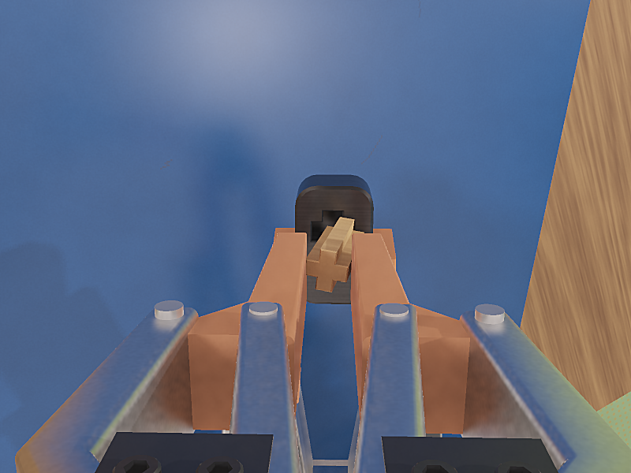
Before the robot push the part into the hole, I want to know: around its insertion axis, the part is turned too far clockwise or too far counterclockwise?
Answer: Too far clockwise
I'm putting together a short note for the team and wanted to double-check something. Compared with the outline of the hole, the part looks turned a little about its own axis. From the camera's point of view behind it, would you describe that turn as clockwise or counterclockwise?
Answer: Clockwise
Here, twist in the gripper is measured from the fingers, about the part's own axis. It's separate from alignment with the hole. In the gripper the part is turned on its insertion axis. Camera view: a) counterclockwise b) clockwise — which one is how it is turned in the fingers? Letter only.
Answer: b
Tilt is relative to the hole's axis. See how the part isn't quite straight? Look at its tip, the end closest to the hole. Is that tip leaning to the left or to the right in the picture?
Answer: Right
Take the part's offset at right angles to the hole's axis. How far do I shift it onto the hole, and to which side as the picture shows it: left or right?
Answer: 3 mm to the left
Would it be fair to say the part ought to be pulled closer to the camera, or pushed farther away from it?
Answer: pulled
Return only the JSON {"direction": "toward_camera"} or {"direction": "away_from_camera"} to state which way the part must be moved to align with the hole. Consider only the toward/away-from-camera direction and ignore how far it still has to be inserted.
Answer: {"direction": "toward_camera"}
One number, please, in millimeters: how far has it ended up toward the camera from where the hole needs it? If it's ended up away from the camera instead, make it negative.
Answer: -1 mm
